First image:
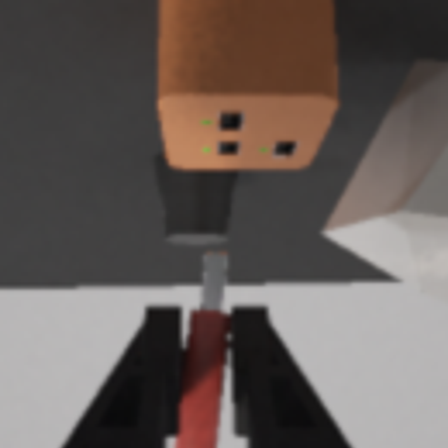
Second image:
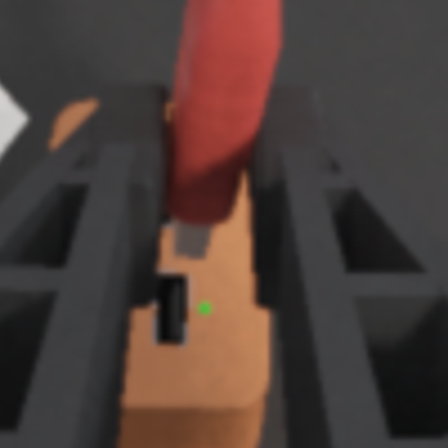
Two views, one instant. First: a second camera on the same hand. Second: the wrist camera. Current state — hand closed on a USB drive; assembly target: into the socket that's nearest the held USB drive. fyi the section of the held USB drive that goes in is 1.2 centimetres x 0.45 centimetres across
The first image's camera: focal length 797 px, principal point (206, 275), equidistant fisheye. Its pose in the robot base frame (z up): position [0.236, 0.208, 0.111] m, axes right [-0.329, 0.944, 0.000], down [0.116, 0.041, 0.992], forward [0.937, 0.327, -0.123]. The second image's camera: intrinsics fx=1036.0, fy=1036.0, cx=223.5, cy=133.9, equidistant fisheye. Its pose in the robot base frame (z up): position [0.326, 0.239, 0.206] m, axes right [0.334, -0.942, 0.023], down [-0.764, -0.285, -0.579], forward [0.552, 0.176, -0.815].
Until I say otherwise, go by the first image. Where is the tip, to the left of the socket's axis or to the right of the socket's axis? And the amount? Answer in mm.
Left, 3.1 mm
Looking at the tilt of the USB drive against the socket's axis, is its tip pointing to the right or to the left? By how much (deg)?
Right, 6°
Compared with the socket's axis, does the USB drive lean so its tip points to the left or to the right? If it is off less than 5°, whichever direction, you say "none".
Right
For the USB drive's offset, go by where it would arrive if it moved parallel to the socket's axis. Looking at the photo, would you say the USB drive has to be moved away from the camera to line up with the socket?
Yes
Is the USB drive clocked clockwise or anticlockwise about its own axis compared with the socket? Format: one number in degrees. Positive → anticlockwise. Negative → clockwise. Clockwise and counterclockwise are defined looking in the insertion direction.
0
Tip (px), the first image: (217, 256)
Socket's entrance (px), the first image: (231, 121)
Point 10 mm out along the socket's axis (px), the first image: (231, 164)
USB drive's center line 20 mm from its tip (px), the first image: (206, 351)
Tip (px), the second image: (190, 220)
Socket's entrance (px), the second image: (171, 308)
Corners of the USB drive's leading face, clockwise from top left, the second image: (174, 181), (207, 184), (206, 260), (171, 258)
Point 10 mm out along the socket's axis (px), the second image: (170, 279)
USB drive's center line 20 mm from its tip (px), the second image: (208, 133)
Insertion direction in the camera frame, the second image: [-0.02, 0.58, 0.81]
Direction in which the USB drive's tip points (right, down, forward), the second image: [-0.13, 0.58, 0.80]
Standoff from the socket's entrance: 30.6 mm
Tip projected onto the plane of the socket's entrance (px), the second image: (191, 317)
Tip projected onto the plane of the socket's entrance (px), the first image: (216, 119)
